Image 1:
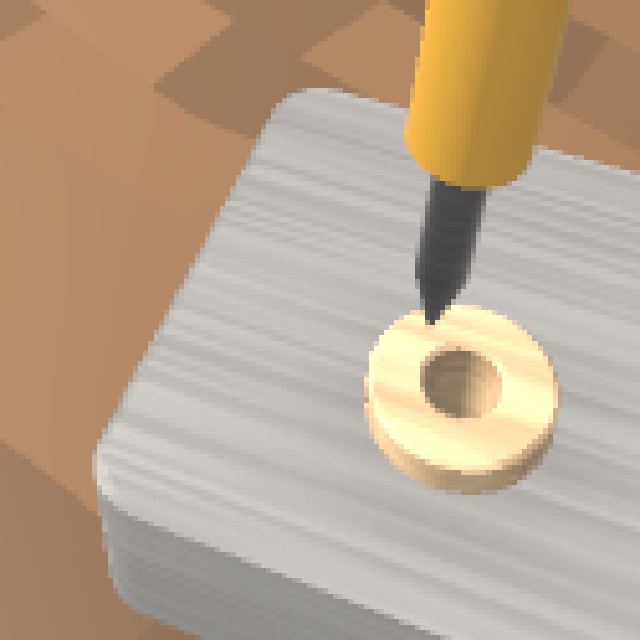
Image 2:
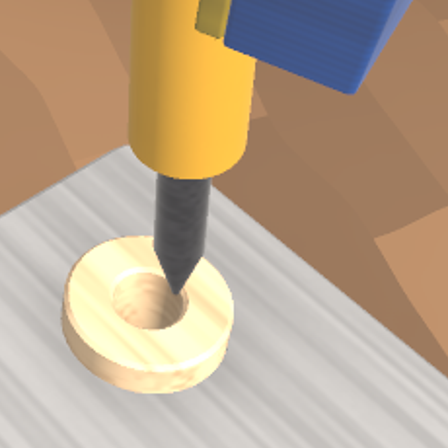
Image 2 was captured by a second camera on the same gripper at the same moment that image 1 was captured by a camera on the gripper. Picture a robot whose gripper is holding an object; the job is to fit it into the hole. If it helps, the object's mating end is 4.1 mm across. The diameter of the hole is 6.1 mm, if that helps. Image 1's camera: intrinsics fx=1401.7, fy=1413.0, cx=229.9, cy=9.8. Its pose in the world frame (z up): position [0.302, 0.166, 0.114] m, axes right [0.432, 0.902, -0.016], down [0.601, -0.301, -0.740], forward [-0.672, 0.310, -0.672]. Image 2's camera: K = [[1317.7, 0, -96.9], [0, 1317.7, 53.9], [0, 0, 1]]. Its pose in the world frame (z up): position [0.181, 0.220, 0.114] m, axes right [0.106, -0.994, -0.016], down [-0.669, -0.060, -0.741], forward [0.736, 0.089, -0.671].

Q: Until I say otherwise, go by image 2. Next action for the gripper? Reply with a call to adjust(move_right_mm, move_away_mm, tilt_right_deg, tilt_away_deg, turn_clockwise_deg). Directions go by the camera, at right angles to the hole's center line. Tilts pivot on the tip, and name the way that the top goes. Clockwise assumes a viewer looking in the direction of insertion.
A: adjust(-2.1, 2.5, 4, 2, 0)
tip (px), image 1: [430, 324]
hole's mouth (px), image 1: [463, 380]
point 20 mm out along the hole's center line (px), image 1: [492, 211]
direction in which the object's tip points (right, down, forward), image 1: [-0.05, 0.78, 0.63]
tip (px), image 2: [175, 292]
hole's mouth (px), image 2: [148, 297]
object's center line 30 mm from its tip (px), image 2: [194, 24]
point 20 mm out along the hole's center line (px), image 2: [176, 137]
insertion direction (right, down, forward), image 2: [0.02, 0.74, 0.67]
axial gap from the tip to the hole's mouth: 4.7 mm
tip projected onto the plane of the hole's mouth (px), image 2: [169, 326]
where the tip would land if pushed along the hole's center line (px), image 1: [425, 360]
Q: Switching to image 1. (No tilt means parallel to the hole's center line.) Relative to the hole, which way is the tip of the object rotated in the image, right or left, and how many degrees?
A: Left, 3 degrees
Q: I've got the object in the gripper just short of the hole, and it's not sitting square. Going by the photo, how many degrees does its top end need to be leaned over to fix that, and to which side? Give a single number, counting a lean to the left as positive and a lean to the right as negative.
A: 3°
